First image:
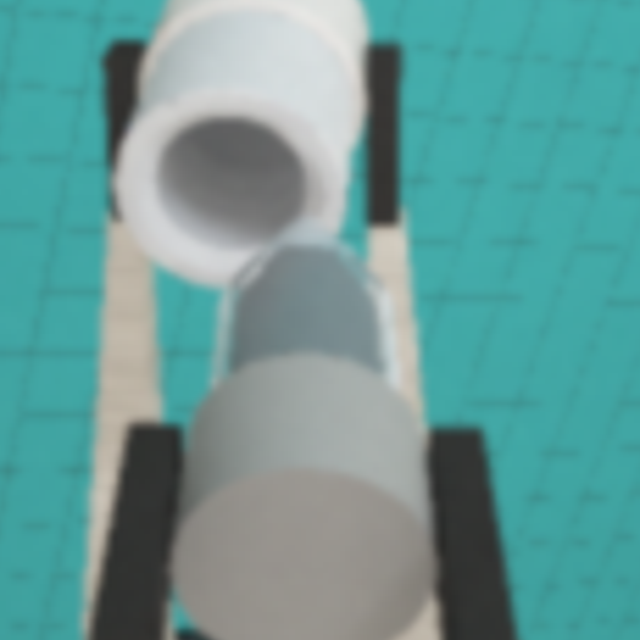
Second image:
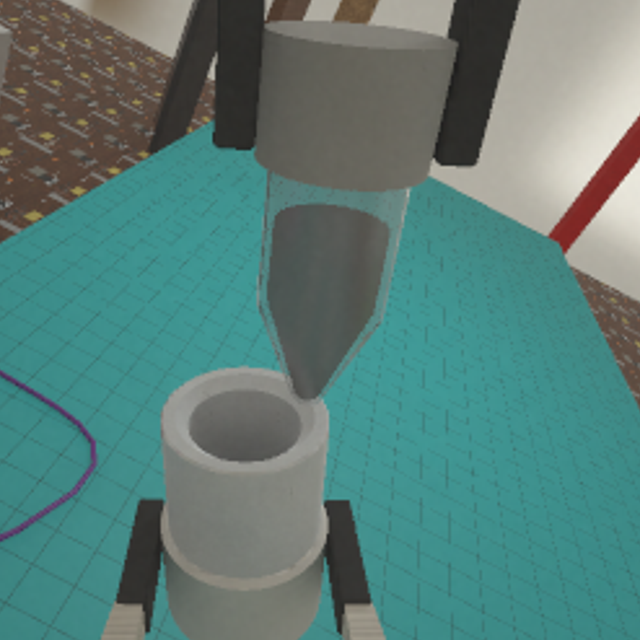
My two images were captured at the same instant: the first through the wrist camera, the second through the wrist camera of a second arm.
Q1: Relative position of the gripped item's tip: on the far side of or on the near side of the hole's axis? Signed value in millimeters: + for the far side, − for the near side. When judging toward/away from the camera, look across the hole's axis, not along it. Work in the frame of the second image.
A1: -2

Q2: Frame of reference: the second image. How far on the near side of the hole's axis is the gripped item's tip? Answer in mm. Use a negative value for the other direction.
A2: 2

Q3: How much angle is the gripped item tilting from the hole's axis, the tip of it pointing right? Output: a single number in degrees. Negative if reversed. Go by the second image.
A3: -3.5

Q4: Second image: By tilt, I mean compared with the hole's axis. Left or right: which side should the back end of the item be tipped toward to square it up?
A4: Left
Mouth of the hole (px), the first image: (229, 193)
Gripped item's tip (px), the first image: (306, 234)
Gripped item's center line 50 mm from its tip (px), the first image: (303, 566)
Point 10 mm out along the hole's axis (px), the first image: (218, 239)
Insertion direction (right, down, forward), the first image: [0.07, -0.42, 0.91]
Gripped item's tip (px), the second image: (306, 396)
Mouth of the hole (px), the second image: (245, 413)
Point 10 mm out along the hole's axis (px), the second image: (245, 362)
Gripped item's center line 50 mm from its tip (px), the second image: (358, 39)
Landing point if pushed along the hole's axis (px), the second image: (304, 422)
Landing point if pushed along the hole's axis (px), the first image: (309, 210)
